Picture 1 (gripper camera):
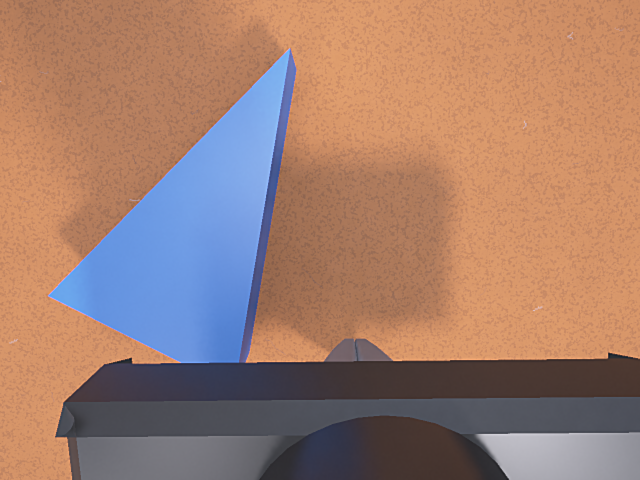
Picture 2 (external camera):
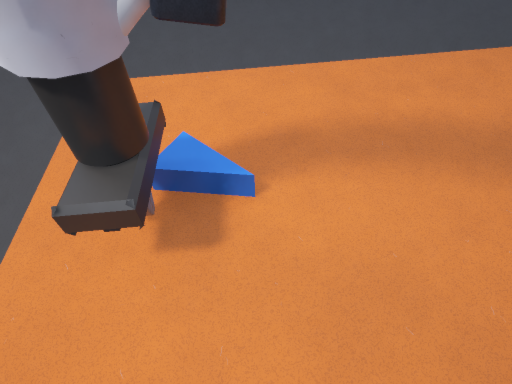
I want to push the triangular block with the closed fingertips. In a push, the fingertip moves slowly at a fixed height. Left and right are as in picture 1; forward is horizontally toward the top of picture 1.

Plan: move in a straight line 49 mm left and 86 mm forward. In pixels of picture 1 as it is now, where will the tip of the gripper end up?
(214, 118)

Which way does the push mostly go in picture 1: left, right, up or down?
up

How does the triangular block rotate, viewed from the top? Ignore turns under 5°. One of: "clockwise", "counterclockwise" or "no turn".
counterclockwise
